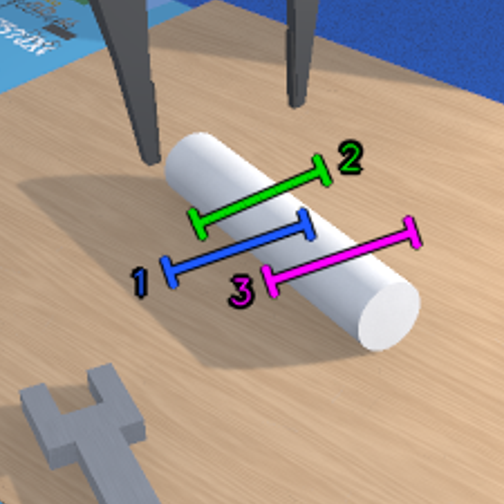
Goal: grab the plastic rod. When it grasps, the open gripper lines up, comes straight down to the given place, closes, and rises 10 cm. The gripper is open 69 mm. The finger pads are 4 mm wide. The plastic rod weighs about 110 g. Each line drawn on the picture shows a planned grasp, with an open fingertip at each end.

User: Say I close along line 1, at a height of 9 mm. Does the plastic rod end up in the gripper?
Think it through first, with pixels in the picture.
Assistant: Open fingertips: (169, 272) and (306, 224)
Way in: clear.
The fingers overlap it by 22 mm from their tips.
Width at the pads: 31 mm
Once gripped, the pads press on it about 5° from head-on.
Weight: about 110 g
Center of mass: (283, 233), 10 mm horizontally from the middle of where it's gripped
The pads can hold that.
Answer: Yes
